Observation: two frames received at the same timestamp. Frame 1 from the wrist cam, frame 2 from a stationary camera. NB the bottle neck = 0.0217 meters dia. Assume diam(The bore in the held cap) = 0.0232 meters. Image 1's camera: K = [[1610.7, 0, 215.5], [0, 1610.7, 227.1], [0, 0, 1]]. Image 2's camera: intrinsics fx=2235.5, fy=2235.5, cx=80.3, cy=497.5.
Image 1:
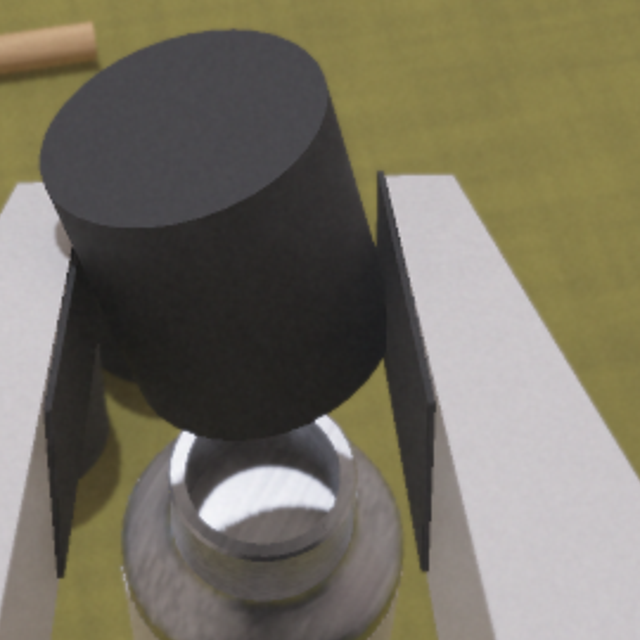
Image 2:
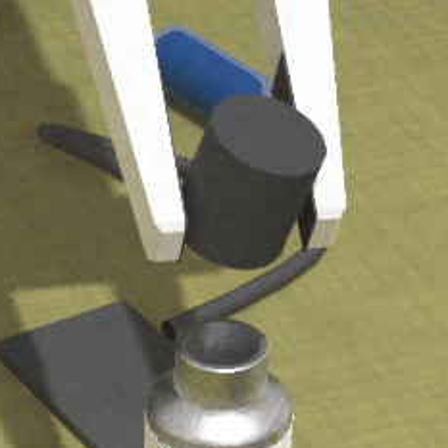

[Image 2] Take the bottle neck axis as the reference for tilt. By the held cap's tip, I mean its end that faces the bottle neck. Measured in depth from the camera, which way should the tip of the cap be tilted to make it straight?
Toward the camera
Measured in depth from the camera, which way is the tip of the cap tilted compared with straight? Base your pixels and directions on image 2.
Away from the camera
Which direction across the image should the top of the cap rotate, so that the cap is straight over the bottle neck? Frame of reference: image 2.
Left
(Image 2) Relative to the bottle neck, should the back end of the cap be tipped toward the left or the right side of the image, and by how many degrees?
Toward the left side, 17 degrees
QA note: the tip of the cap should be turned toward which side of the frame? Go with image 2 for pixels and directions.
Right
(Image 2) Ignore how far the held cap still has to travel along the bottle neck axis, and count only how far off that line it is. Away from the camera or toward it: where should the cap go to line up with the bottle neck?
Toward it
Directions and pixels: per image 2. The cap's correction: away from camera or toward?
Toward the camera.
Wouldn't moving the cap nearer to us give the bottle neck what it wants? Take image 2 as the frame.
Yes
